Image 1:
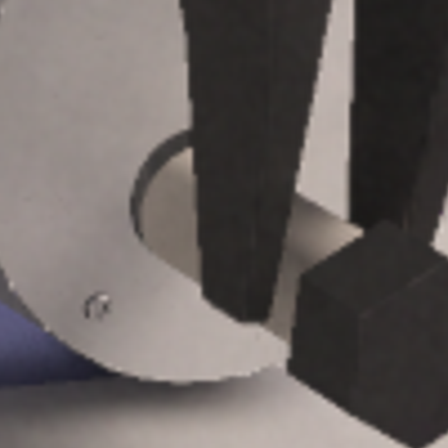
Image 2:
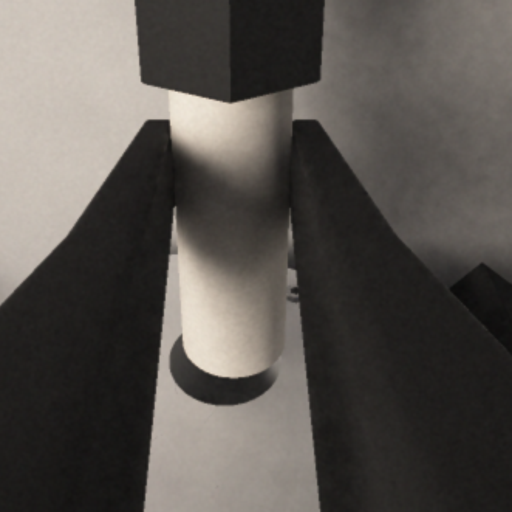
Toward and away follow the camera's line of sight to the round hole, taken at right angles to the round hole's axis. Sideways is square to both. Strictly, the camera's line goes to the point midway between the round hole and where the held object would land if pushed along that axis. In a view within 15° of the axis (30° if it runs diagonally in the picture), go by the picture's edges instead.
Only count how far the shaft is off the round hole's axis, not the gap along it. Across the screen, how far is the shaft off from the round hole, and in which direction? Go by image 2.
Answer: 2 mm to the right
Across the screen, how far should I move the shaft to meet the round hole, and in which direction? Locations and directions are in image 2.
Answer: 2 mm to the left
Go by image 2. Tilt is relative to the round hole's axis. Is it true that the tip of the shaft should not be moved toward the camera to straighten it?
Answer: Yes
